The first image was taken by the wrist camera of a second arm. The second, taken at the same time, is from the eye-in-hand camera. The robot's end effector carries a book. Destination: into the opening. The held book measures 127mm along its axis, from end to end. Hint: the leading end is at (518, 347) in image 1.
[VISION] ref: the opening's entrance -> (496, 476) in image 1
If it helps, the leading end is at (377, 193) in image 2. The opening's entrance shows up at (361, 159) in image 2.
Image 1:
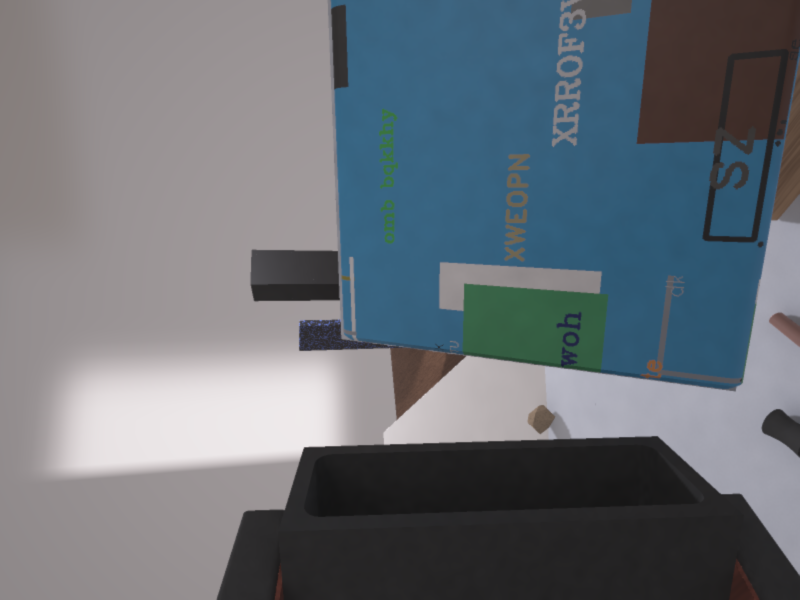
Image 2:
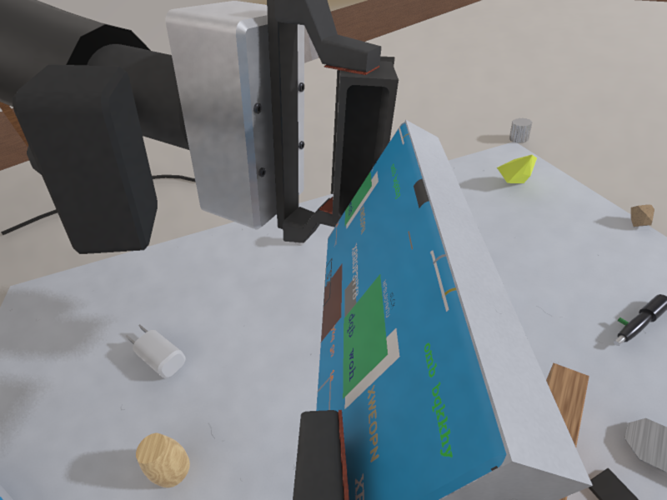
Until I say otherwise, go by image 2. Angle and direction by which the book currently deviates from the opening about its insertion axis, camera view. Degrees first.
24.5° clockwise

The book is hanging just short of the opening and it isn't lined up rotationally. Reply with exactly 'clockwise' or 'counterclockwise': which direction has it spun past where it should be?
clockwise

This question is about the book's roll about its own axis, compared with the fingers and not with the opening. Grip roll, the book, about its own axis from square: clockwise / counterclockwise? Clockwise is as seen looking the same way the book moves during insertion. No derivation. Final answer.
clockwise

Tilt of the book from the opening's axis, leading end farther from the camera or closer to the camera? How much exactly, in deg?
closer, 0.1°

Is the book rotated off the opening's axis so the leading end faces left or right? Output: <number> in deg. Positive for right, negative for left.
0.6

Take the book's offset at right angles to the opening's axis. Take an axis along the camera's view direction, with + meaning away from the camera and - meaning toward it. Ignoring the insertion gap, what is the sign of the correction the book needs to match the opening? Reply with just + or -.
-
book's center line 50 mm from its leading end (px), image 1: (534, 58)
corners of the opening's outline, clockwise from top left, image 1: (316, 454), (651, 444), (712, 503), (301, 517)
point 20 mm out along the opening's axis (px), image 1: (500, 375)
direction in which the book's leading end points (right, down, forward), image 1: [0.01, 0.97, 0.24]
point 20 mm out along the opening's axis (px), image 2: (362, 179)
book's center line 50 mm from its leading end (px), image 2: (386, 268)
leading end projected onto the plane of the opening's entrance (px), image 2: (374, 170)
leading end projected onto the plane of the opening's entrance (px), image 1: (513, 455)

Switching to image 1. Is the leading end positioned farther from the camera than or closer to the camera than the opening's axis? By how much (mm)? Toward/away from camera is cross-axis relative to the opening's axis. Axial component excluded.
farther, 8.0 mm

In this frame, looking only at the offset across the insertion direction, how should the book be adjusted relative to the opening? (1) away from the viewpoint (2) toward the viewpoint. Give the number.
2

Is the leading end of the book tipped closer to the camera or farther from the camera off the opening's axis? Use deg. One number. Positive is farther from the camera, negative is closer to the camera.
0.4
